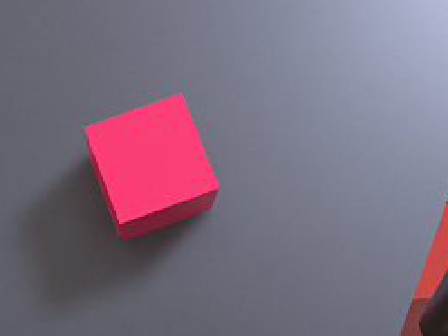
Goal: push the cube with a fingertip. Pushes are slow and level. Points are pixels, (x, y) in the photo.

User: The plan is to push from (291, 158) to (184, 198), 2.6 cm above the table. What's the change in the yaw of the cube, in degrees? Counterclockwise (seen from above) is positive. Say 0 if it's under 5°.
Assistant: -33
